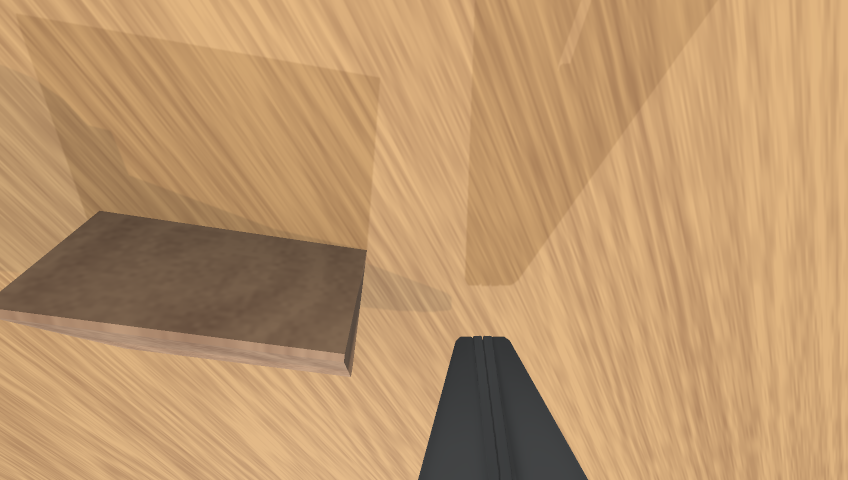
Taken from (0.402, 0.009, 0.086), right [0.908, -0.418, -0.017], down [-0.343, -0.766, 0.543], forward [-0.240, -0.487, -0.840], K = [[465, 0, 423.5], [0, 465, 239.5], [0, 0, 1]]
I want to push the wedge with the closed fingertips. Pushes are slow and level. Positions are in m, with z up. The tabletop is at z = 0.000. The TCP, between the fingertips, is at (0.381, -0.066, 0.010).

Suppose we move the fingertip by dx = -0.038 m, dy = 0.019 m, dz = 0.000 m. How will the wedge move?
It slides, and turns clockwise by about 10° (seen from above).

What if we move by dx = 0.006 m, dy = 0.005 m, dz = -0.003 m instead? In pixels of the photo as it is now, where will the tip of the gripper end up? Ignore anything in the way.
(497, 311)

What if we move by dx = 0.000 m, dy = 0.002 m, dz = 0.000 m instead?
(478, 338)

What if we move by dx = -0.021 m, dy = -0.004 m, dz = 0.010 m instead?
(402, 415)

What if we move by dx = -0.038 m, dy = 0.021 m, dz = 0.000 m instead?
(288, 331)
